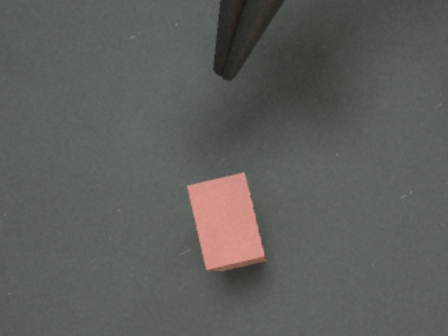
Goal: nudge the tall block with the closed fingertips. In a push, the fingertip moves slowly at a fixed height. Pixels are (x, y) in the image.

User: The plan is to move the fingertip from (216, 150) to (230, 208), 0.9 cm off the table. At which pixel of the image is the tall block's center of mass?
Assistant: (231, 228)

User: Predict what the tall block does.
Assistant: It slides along with almost no turn.
